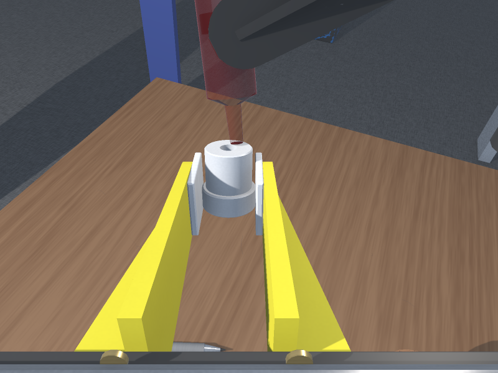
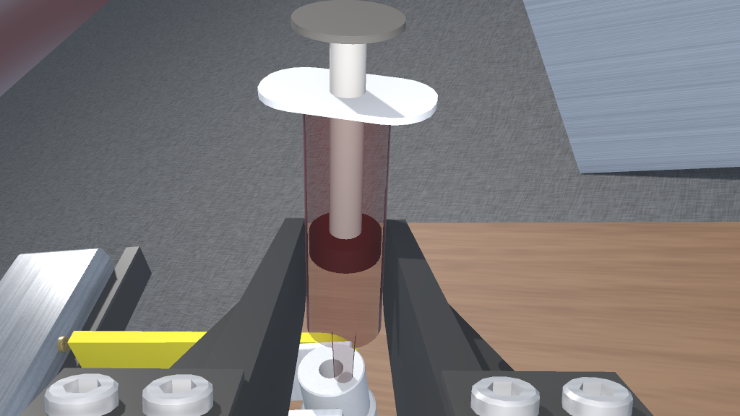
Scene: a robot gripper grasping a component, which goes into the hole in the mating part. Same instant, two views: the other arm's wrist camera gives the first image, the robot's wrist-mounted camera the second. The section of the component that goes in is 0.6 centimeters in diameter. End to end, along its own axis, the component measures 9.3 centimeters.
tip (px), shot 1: (236, 142)
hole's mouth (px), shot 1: (228, 147)
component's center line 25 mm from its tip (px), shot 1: (229, 73)
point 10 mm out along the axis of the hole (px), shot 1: (228, 121)
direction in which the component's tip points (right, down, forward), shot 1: [0.09, 0.94, 0.34]
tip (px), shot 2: (343, 376)
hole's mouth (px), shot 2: (331, 368)
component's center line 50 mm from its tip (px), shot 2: (345, 210)
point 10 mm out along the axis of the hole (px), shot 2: (326, 342)
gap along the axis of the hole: 0.5 mm
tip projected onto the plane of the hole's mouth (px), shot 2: (343, 377)
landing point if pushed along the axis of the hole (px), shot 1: (236, 144)
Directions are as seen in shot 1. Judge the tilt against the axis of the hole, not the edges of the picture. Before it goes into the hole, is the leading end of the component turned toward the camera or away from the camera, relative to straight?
toward
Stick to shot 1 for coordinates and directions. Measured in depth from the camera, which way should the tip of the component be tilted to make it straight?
Away from the camera
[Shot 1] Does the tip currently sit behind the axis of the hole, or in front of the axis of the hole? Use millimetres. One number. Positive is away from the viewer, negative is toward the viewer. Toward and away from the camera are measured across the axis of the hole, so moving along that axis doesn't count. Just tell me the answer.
3.5
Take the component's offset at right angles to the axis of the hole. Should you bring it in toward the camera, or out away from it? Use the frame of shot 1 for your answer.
In toward the camera
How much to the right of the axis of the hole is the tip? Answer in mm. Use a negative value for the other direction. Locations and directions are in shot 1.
3.0
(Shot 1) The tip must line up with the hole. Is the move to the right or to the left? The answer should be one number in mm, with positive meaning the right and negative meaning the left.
-3.0
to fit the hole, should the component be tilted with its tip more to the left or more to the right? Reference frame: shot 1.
left
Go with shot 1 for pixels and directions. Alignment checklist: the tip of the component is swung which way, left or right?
right
